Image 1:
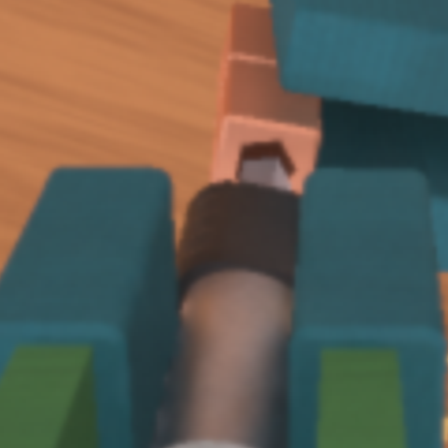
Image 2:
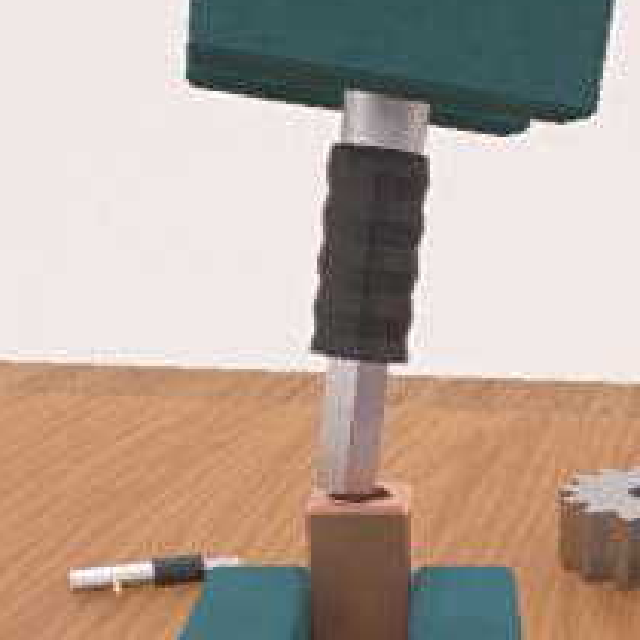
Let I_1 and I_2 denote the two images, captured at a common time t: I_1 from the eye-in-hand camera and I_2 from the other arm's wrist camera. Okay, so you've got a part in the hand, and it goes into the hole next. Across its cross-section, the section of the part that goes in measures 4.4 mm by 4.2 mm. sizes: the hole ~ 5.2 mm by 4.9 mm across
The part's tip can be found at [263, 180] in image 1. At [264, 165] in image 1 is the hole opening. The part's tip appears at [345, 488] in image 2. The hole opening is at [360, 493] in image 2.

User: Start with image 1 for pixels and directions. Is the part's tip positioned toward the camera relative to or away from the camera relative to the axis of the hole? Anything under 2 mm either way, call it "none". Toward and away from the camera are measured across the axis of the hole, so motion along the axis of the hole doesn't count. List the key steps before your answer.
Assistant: Image 1: leading end at [263, 180], hole at [264, 165]
Image 2: leading end at [345, 488], hole at [360, 493]
Let g be the gap along the axis, d the offset away from image 1's camera, and s the offset to the right in image 1
s ≈ 0.0 mm
In image 1 it looks 1.2 mm out along the axis: 0.49 g + 0.87 d = 1.2
In image 2 it looks 0.4 mm out along the axis: 0.97 g - 0.02 d - 0.25 s = 0.4
Solving: g = 0.4 mm, d = 1.1 mm
Final answer: none
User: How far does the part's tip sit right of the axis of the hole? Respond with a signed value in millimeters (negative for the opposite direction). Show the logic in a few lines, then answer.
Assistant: Leading end at [263, 180], hole at [264, 165]
Gap along the axis ≈ 0.4 mm
Pushed straight in, it lands at [263, 177]
Its miss has a component of 0.5 px left
Scale that way ≈ 12.23 px/mm
Offset = 0.5 / 12.23 = 0.0 mm
Final answer: 0.0
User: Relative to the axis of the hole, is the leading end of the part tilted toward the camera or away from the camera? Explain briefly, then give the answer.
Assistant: If it were straight, the part would be seen about 30° from end-on
It's seen about 22° from end-on
Its tail end leans 30 - 22 = 8° toward the camera, so its leading end points away from the camera
Final answer: Away
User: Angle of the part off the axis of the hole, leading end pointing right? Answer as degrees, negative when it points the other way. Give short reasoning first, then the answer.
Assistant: Leading end at [263, 180]
30 mm back along its center line: [238, 353]
If it were straight, that would be at [258, 408]
The difference has a component of 21.0 px left
At about 15.5 px/mm, that's 21.0 / 15.5 = 1.4 mm
Its tail end leans asin(1.4 / 30) = 3° that way, so its leading end points right
Final answer: 3
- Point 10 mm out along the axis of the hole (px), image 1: [263, 229]
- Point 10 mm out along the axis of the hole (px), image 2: [357, 359]
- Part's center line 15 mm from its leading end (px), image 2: [367, 283]
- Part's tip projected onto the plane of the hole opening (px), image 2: [345, 494]
